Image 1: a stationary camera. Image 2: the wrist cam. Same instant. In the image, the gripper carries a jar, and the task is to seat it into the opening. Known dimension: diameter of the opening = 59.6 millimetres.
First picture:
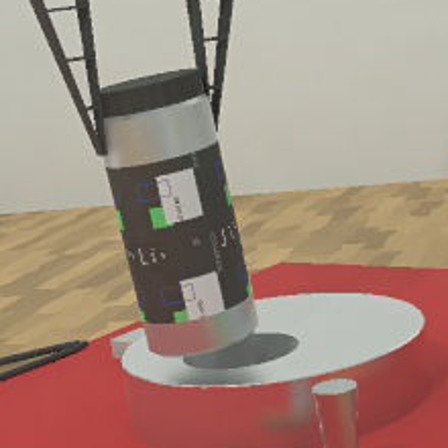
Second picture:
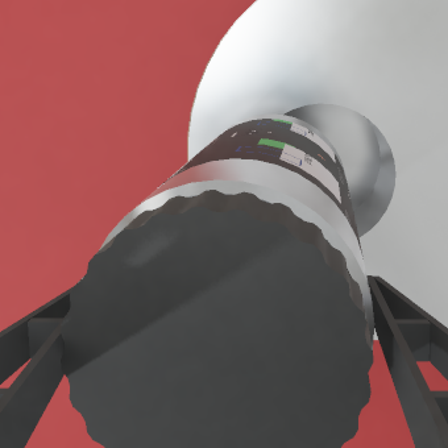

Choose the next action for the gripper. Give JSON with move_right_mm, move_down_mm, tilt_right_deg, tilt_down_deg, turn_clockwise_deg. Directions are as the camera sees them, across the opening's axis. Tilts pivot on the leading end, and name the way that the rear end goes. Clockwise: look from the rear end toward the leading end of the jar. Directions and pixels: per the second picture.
{"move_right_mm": 19.8, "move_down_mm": -0.7, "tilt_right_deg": 5, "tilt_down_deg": 1, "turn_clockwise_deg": 0}
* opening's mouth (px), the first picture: (240, 350)
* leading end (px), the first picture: (204, 337)
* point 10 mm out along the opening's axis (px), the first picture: (238, 331)
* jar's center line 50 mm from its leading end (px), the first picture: (182, 241)
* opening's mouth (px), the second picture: (321, 177)
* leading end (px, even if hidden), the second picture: (272, 186)
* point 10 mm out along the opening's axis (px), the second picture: (323, 183)
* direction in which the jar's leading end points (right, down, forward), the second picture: [0.10, -0.13, 0.99]
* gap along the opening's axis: 12 mm
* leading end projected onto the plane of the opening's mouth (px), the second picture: (272, 178)
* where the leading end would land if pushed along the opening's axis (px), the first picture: (207, 361)
